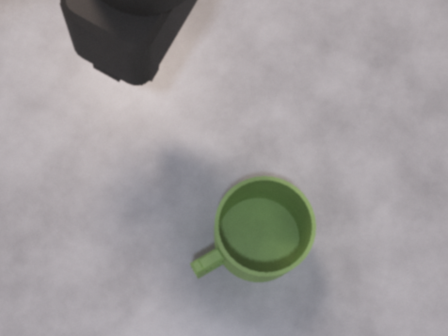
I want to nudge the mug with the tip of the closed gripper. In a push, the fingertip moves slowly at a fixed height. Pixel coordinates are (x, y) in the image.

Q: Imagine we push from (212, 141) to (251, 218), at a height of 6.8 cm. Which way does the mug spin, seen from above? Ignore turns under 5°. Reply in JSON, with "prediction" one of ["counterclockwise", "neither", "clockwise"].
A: {"prediction": "neither"}
